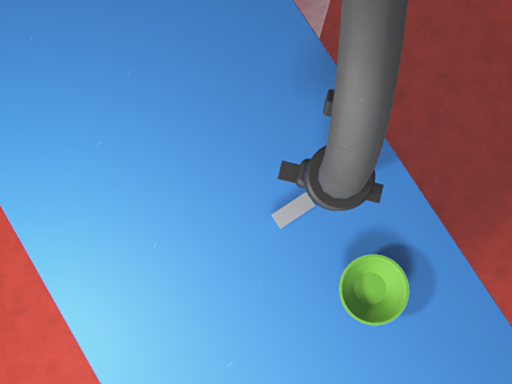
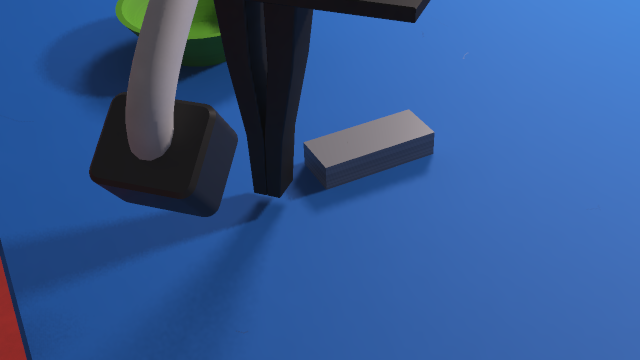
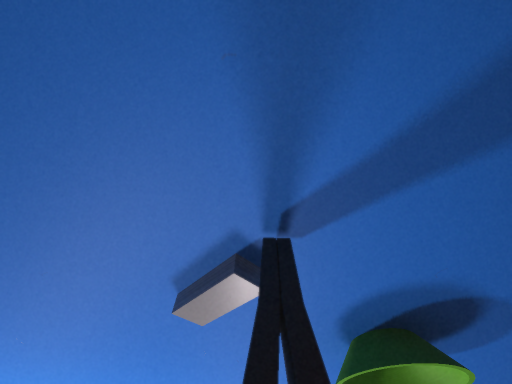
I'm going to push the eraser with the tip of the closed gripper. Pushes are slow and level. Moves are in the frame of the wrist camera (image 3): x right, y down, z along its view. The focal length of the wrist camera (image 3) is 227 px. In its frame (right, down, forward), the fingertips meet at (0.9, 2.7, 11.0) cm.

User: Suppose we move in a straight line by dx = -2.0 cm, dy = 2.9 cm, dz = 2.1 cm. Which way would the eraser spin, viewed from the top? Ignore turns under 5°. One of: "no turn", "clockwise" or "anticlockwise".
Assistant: clockwise

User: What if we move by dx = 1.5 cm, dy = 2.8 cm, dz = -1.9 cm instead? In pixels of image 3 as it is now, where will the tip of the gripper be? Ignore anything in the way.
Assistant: (316, 330)

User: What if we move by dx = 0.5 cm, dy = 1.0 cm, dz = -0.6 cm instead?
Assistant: (286, 273)

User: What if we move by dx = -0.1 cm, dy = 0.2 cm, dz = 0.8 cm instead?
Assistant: (272, 247)

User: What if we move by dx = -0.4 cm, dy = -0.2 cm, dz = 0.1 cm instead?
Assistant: (267, 242)

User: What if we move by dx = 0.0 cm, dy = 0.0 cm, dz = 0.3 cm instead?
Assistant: (275, 246)

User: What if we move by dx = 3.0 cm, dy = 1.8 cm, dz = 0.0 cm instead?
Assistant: (338, 285)
